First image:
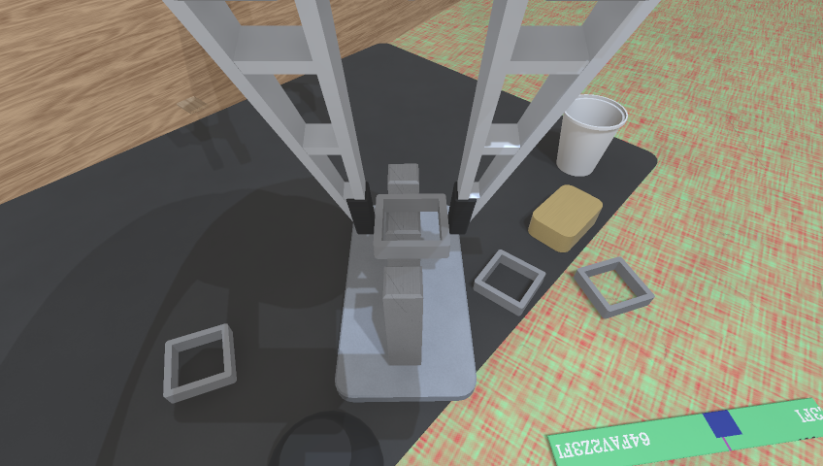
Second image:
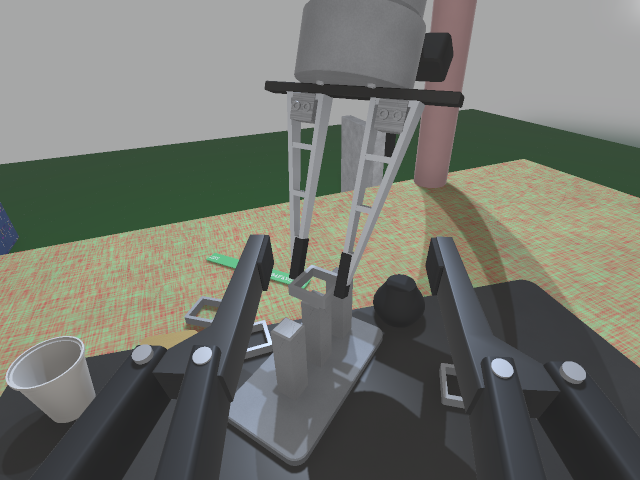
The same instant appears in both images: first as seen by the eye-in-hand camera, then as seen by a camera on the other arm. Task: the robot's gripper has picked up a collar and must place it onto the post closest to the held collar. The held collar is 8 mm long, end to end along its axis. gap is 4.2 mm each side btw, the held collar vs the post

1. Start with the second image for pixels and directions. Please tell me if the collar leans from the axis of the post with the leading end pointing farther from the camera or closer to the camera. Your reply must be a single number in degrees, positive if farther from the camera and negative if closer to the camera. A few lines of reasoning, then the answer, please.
If it were straight, the collar would be seen about 51° from end-on
It's seen about 51° from end-on
Its top leans 51 - 51 = 0°
=> 0

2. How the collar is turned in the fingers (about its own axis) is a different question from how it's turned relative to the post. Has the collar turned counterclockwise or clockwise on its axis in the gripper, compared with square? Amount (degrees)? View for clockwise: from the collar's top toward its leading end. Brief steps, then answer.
Across its leading end, its midline runs from [300, 283] to [336, 297]
Square in the fingers, that would run from [300, 283] to [335, 297]
So it's rolled about 1° counterclockwise
=> 1° counterclockwise

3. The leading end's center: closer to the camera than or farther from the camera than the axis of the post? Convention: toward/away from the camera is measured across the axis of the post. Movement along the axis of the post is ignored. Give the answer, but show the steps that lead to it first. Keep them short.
The second image: leading end at [317, 290], post at [316, 298]
The first image: leading end at [411, 231], post at [403, 219]
Let g be the gap along the axis, d the offset away from the second image's camera, and s the offset to the right in the second image
s ≈ 1.3 mm
In the second image it looks 5.4 mm out along the axis: 0.76 g + 0.65 d = 5.4
In the first image it looks -5.1 mm out along the axis: 0.7 g - 0.6 d - 0.39 s = -5.1
Solving: g = 0.3 mm, d = 8.0 mm
=> Farther

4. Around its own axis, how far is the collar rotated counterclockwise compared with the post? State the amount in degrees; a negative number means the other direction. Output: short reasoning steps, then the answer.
Across its leading end, its midline runs from [300, 283] to [336, 297]
Matched to the post, that would run from [300, 283] to [336, 297]
So it's rolled about 0°
=> 0

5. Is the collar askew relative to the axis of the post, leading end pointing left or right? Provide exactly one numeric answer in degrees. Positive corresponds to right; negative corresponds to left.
0

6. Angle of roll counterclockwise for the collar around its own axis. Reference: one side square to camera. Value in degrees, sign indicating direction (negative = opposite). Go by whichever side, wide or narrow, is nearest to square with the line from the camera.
-34

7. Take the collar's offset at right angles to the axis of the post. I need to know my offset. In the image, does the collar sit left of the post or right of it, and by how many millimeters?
Right of it, 1.3 mm

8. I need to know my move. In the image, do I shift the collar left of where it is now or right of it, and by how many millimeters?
Left of it, 1.3 mm
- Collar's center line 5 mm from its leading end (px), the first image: [411, 223]
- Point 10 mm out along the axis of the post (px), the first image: [402, 202]
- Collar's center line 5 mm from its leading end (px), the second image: [317, 284]
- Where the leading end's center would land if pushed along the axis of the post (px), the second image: [317, 290]
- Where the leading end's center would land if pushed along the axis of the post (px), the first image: [411, 231]
